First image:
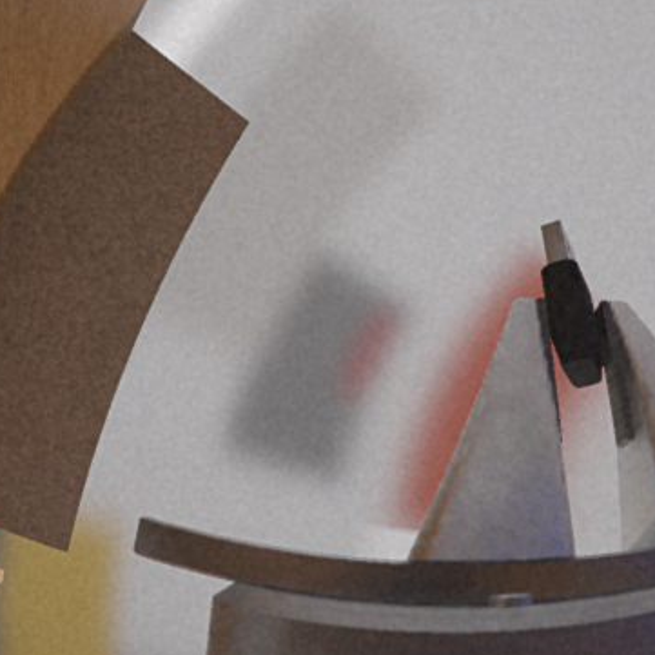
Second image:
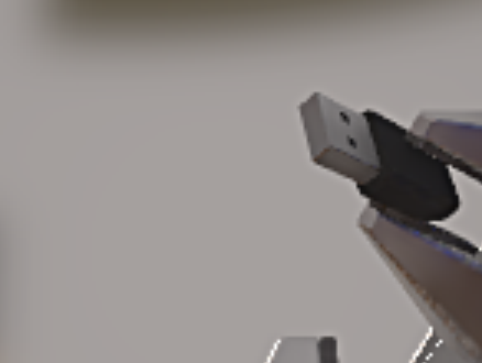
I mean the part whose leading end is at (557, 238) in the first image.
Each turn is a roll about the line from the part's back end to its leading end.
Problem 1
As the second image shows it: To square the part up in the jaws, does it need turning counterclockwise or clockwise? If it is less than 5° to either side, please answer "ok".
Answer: Counterclockwise

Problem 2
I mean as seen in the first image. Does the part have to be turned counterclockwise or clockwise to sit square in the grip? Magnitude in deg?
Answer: Clockwise, 31°
